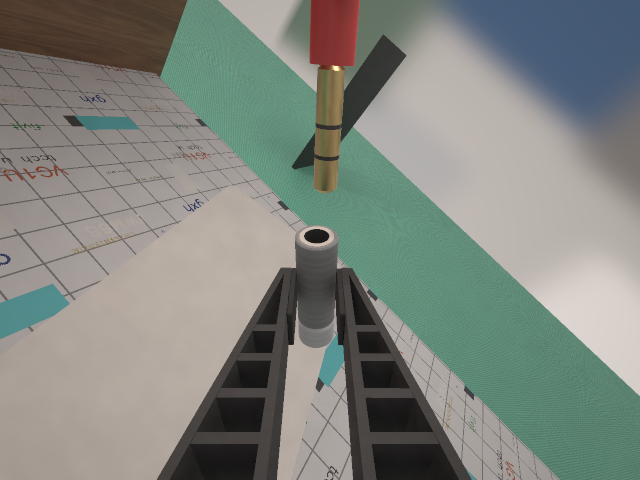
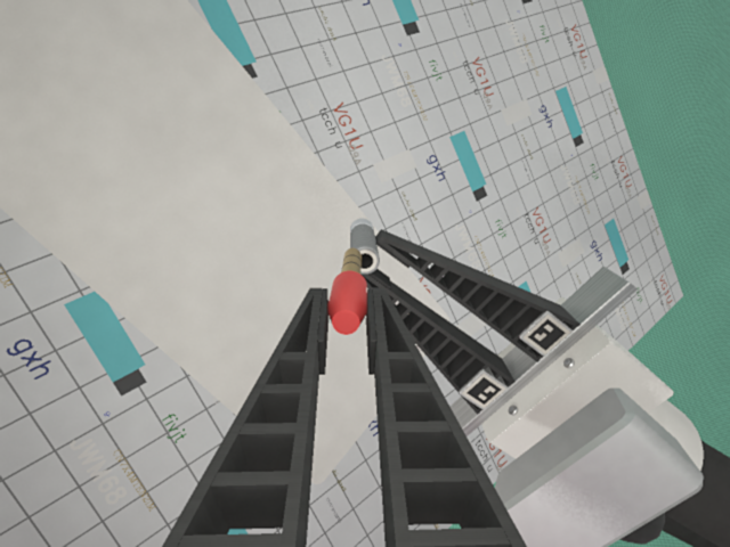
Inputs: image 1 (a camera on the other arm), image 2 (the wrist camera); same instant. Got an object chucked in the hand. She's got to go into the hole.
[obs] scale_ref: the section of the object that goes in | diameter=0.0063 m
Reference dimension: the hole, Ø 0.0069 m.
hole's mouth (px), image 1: [316, 236]
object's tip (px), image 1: [324, 189]
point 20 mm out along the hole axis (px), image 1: [317, 165]
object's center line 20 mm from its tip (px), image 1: [329, 111]
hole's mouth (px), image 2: [365, 261]
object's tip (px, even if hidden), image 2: [352, 255]
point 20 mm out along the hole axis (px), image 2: [367, 283]
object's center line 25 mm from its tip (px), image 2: [350, 280]
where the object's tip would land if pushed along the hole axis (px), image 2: [352, 246]
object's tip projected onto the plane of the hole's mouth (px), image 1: [324, 220]

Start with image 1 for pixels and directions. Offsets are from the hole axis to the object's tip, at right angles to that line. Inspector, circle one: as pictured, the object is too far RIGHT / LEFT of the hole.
Right

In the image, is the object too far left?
No

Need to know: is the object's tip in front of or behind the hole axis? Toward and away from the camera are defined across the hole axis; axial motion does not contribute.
behind

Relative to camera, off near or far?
Far

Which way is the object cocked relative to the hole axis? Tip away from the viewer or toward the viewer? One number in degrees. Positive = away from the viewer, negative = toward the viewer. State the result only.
-4

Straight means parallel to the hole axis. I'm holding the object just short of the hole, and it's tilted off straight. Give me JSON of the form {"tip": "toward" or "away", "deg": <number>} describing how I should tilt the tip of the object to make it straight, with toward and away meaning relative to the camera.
{"tip": "away", "deg": 4}

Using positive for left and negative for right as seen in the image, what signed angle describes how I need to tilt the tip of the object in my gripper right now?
-2°

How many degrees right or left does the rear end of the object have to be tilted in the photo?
2° left.

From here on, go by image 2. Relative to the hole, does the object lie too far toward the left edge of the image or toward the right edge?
It lies too far toward the left edge.

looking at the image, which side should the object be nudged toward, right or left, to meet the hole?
right

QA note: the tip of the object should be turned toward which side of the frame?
Left

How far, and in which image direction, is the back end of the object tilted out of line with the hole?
2° to the left
